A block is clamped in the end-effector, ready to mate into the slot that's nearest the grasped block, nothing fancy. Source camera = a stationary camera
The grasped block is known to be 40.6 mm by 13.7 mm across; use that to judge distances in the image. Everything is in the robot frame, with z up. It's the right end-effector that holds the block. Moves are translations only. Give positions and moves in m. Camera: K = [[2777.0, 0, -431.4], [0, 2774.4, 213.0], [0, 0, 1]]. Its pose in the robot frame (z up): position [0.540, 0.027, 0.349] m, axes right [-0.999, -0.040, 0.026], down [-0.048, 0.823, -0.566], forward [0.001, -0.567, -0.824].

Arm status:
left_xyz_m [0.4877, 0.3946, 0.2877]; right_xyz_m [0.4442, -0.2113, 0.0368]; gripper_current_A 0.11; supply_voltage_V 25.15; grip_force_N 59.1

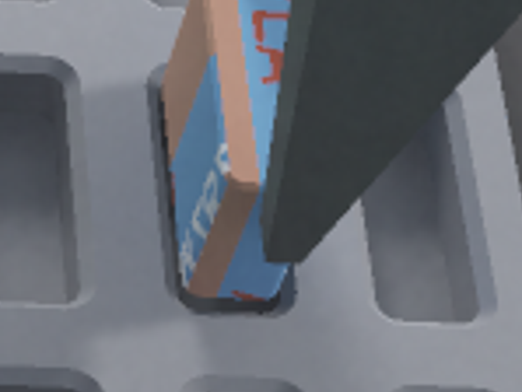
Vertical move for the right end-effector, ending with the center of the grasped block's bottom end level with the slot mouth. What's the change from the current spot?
[0.0000, 0.0000, -0.0002]

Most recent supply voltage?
25.15 V

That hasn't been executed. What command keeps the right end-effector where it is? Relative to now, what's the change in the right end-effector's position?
[0.0000, 0.0000, 0.0000]
